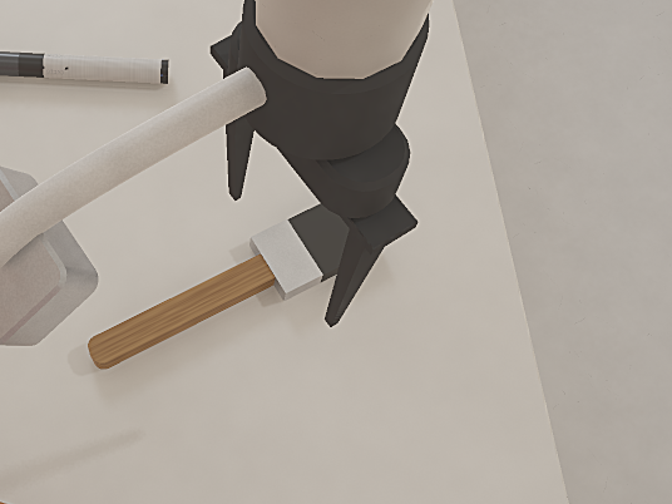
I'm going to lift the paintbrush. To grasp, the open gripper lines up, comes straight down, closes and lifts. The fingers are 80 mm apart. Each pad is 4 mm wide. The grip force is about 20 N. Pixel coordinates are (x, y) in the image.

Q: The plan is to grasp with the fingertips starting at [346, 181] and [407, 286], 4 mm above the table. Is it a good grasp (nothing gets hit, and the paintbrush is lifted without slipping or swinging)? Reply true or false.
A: false
